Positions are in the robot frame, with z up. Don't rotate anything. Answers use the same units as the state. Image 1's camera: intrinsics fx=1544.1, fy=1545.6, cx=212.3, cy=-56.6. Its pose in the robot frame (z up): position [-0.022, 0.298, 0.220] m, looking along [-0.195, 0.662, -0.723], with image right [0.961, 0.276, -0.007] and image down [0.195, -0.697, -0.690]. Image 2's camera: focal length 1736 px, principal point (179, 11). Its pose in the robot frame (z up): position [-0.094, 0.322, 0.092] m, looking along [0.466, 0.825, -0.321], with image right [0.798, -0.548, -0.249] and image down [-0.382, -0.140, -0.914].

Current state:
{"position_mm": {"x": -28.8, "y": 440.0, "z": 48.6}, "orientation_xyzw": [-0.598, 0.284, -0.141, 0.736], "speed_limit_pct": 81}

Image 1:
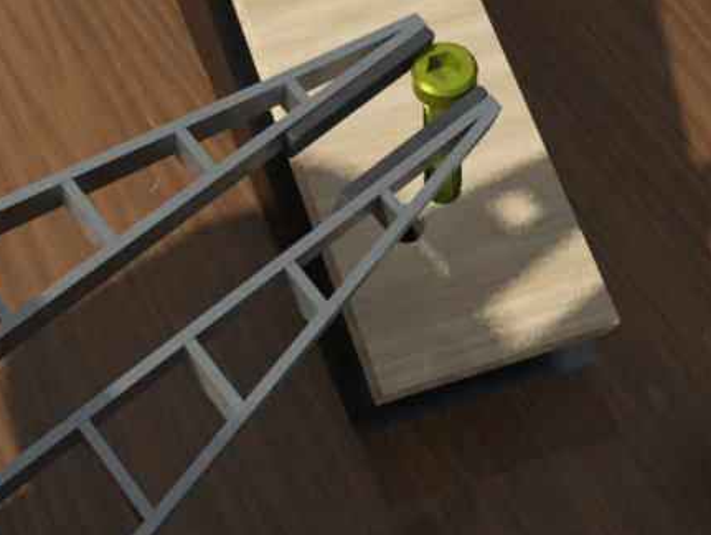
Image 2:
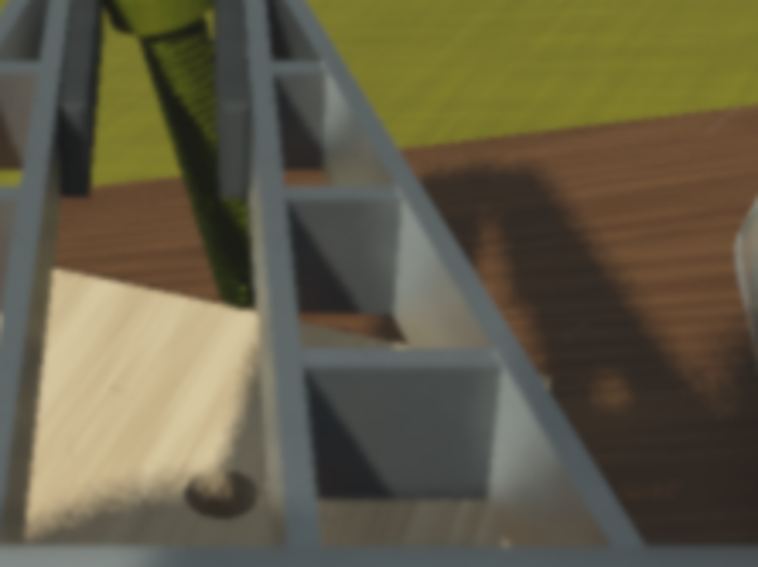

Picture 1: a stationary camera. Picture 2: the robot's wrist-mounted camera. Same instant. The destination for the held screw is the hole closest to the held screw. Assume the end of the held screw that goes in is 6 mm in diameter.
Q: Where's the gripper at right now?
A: {"x": -28.8, "y": 440.0, "z": 48.6}
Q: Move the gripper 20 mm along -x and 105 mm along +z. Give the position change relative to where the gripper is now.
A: {"x": -20.0, "y": 0.0, "z": 105.0}
